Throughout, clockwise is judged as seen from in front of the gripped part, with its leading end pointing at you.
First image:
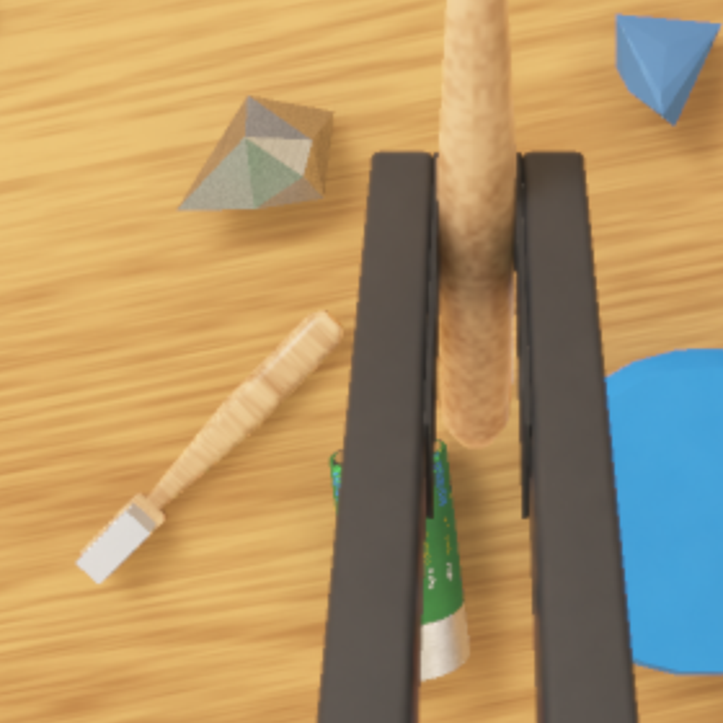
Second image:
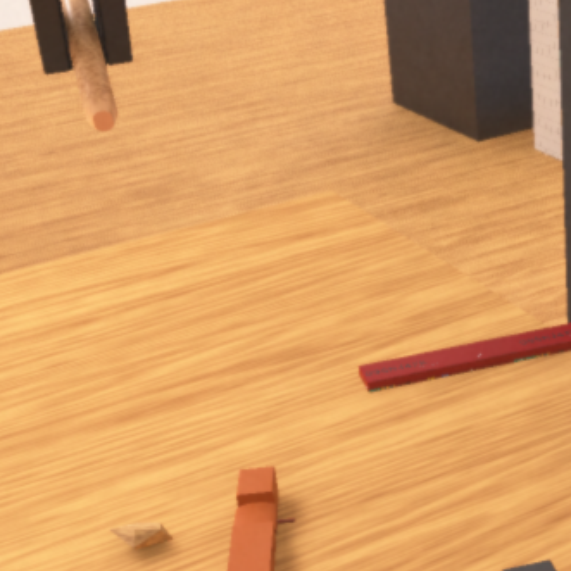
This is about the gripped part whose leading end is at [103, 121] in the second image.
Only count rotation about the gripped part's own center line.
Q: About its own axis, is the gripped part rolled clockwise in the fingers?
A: no
